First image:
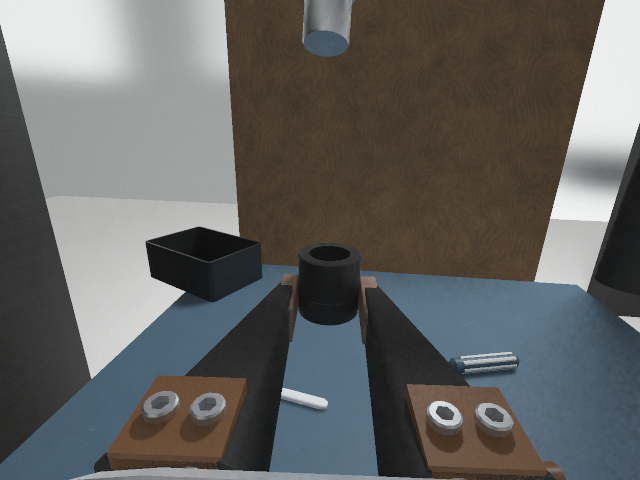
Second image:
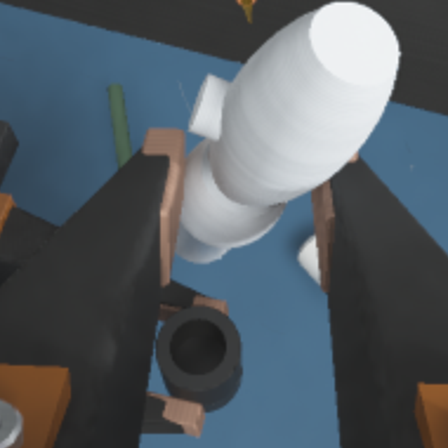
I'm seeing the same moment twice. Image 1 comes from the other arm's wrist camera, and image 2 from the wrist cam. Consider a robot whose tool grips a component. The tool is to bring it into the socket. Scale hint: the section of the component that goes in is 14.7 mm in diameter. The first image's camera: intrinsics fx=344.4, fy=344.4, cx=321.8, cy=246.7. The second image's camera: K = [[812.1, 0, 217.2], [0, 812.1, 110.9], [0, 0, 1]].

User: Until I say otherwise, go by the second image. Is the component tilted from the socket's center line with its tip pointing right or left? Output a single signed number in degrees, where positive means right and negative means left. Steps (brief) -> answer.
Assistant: Tip at (197,228)
50 mm back along its center line: (285,124)
If it were straight, that would be at (178,83)
The difference has a component of 98.7 px right
At about 6.69 px/mm, that's 98.7 / 6.69 = 14.8 mm
Its back end leans asin(14.8 / 50) = 17° that way, so its tip points left
=> -17

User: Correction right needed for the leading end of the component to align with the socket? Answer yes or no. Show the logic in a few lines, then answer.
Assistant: Tip at (197,228), socket at (198,346)
Gap along the axis ≈ 68.6 mm
Pushed straight in, it lands at (212,338)
Its miss has a component of 15.9 px right
Scale that way ≈ 3.7 px/mm
Offset = 15.9 / 3.7 = 4.3 mm
=> No

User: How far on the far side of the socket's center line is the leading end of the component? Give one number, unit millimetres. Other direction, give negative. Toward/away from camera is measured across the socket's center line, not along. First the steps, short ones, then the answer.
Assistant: The second image: tip at (197,228), socket at (198,346)
The first image: tip at (325,44), socket at (329,253)
Let g be the gap along the axis, d the offset away from the second image's camera, and s the offset to the right in the second image
s ≈ 4.3 mm
In the second image it looks 22.4 mm out along the axis: 0.31 g + 0.95 d - 0.03 s = 22.4
In the first image it looks 65.1 mm out along the axis: 0.93 g - 0.14 d + 0.33 s = 65.1
Solving: g = 68.7 mm, d = 1.3 mm
=> 1.3

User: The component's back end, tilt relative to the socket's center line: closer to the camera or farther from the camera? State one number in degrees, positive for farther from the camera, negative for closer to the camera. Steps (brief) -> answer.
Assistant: Tip at (197,228)
50 mm back along its center line: (285,124)
If it were straight, that would be at (178,83)
The difference has a component of 46.8 px closer to the camera
At about 5.57 px/mm, that's 46.8 / 5.57 = 8.4 mm
Its back end leans asin(8.4 / 50) = 10° that way, so its tip points farther from the camera
=> -10
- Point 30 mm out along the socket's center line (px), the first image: (331,171)
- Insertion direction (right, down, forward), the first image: [-0.02, 0.94, 0.35]
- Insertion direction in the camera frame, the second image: [0.04, 0.55, 0.83]
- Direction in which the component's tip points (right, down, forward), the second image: [-0.28, 0.43, 0.86]
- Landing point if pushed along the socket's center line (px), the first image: (321,249)
